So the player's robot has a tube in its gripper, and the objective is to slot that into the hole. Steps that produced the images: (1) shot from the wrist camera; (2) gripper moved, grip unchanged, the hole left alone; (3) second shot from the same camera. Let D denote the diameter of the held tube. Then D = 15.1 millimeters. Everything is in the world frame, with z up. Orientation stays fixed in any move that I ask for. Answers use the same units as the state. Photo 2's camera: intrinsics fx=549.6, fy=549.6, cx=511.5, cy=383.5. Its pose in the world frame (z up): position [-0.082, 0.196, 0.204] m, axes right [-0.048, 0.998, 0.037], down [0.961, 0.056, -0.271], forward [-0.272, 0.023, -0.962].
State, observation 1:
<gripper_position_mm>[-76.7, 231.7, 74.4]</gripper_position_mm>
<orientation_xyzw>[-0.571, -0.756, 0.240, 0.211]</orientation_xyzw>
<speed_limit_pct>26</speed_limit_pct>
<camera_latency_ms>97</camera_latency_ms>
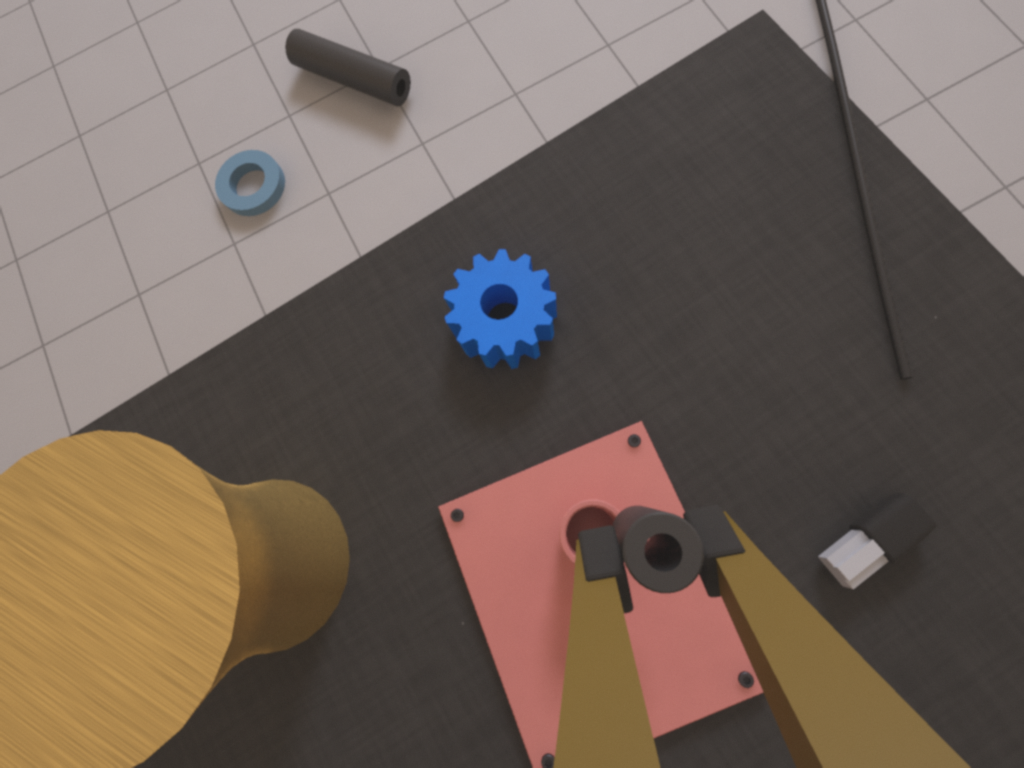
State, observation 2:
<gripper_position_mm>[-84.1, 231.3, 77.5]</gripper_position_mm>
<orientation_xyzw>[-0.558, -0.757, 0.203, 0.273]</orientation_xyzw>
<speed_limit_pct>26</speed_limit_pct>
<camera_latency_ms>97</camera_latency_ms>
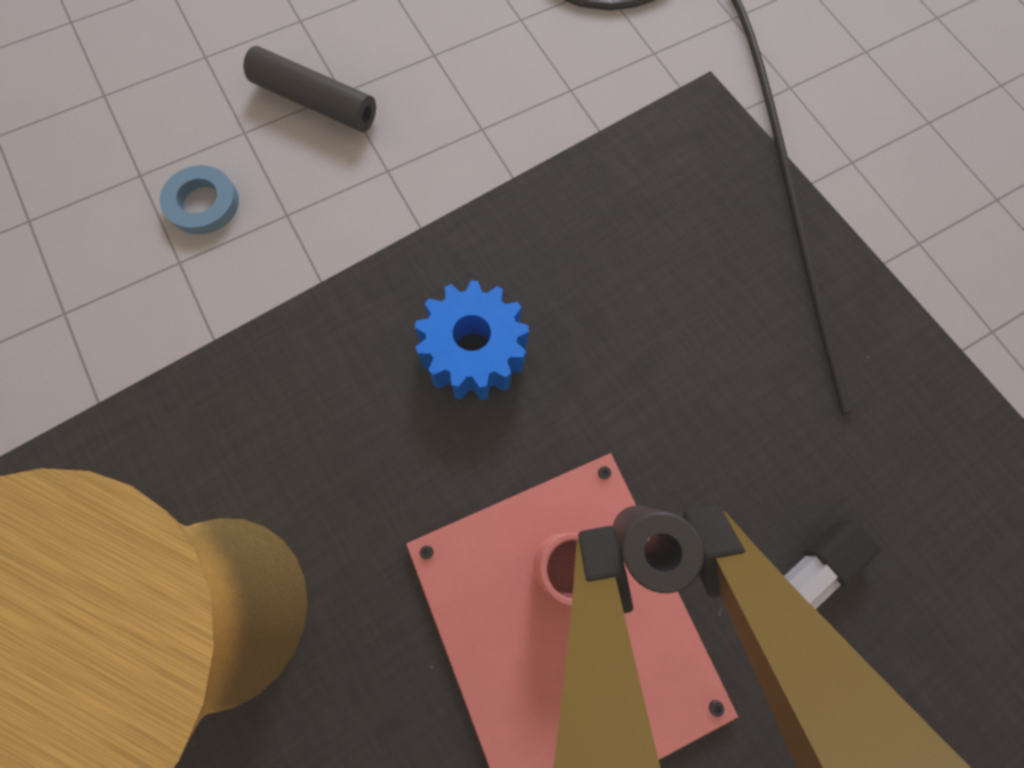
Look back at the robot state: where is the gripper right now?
[-84.1, 231.3, 77.5]
